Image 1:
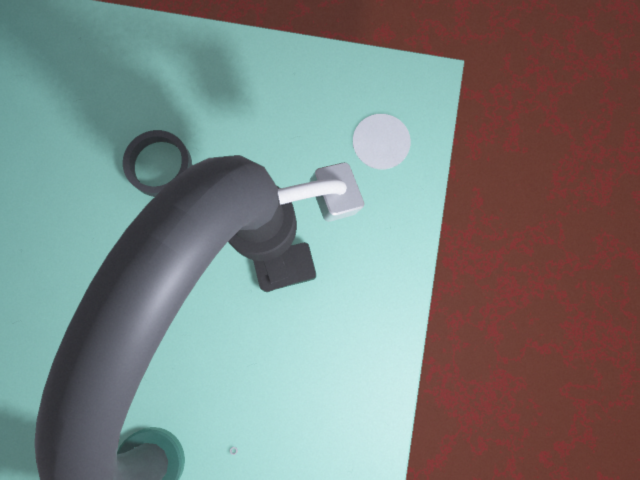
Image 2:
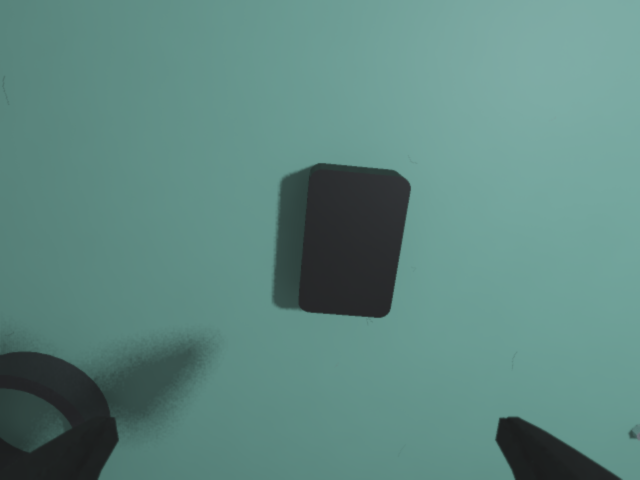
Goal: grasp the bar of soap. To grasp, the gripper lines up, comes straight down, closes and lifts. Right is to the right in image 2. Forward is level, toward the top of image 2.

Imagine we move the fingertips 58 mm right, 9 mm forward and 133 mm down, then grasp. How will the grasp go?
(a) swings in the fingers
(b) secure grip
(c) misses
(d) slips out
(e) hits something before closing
e

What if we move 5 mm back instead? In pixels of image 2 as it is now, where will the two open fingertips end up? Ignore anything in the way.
(121, 445) and (493, 444)
